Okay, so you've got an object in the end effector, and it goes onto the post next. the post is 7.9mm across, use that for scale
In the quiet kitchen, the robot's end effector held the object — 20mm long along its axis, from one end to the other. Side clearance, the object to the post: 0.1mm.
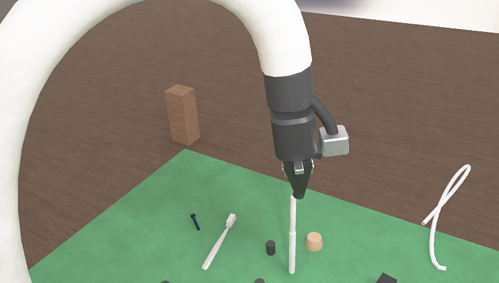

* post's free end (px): [293, 196]
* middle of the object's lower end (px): [298, 195]
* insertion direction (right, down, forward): [0.04, 0.84, 0.54]
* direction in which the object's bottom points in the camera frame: [-0.07, 0.83, 0.56]
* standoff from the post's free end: 1.0 mm
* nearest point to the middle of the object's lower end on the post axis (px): [293, 195]
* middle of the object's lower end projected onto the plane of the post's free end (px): [298, 196]
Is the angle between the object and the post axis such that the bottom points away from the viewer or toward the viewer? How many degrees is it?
0°
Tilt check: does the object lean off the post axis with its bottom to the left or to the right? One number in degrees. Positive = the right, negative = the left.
-6
